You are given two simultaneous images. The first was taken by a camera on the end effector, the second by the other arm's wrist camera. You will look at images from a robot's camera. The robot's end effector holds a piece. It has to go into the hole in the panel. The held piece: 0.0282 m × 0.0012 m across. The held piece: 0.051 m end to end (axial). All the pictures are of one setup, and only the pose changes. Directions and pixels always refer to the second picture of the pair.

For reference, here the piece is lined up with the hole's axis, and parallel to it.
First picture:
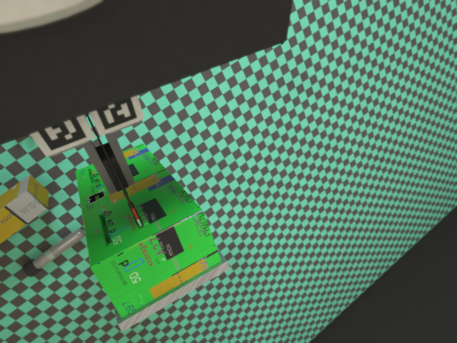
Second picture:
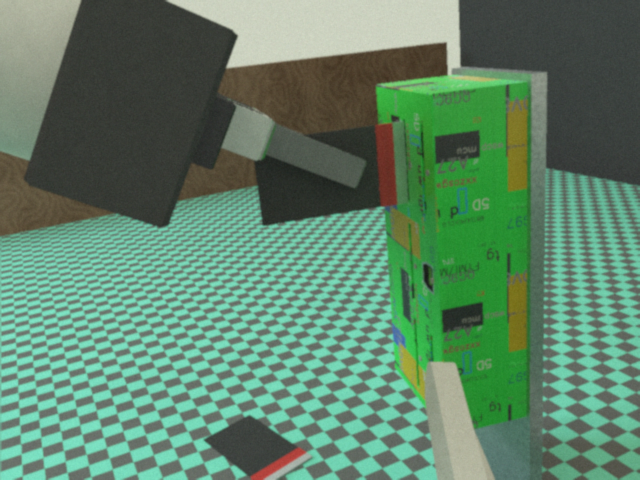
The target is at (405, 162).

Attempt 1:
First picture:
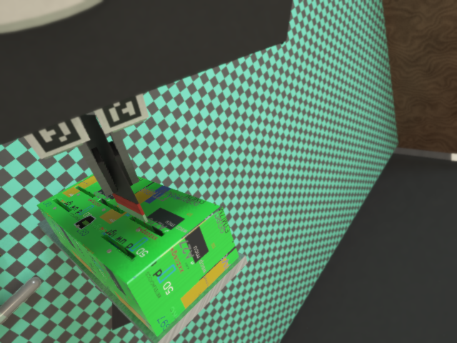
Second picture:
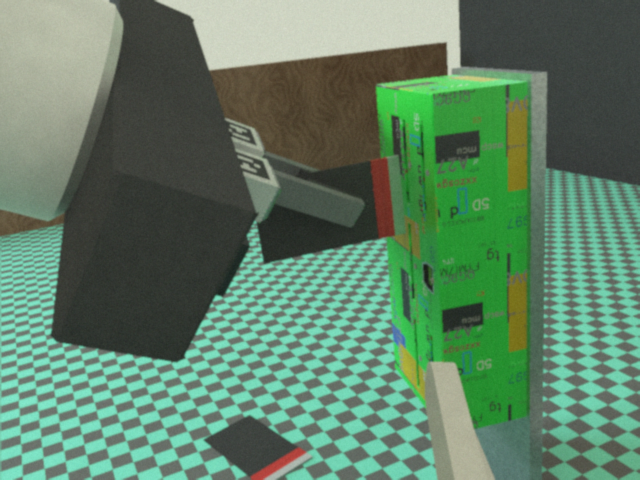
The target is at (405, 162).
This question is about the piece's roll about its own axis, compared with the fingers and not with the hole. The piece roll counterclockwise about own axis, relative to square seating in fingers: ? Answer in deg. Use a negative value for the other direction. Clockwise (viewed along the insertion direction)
+17
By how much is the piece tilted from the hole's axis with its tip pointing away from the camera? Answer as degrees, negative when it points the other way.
-1
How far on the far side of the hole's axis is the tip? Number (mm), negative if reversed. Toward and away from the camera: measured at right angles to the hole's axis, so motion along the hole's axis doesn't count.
+3
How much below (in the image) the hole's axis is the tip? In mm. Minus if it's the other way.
+11
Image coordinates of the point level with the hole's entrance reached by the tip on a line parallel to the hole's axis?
(407, 194)

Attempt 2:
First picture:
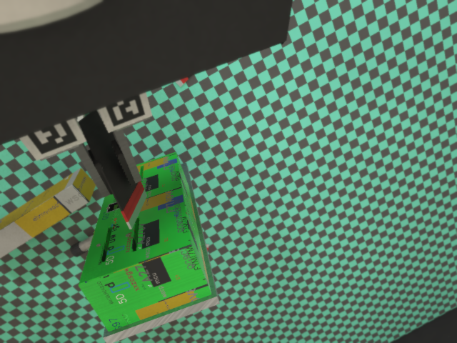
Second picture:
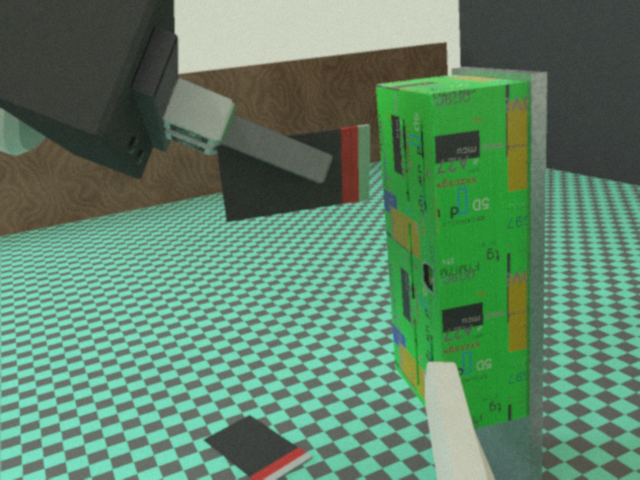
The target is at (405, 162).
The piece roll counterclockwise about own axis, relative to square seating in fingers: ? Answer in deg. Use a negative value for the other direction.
-28
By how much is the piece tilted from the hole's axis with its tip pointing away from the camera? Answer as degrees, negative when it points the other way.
0
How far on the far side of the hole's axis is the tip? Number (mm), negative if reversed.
+6
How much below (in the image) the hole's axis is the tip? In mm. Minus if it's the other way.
-2
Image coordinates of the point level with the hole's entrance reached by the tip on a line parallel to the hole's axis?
(399, 158)

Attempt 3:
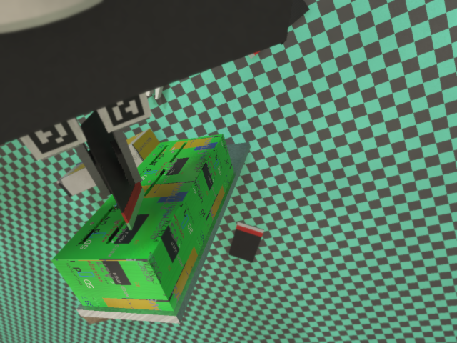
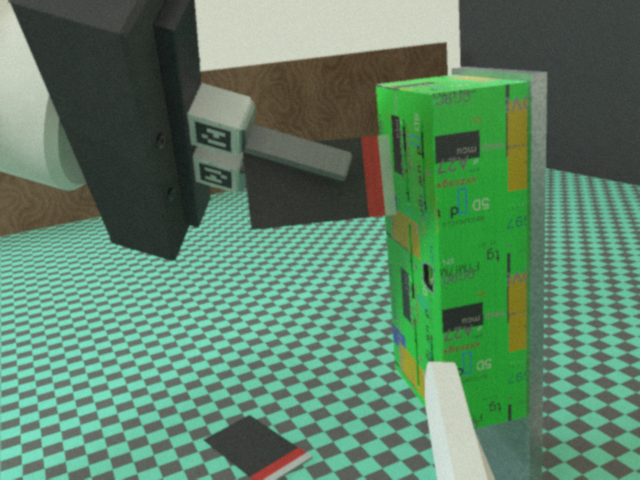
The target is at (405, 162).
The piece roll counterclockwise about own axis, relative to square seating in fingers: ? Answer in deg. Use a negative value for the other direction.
-27
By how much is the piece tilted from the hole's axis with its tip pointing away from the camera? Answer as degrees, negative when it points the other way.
-2
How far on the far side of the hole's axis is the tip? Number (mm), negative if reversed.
+8
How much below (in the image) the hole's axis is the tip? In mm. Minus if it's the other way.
+3
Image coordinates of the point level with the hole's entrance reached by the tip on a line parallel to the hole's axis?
(399, 173)
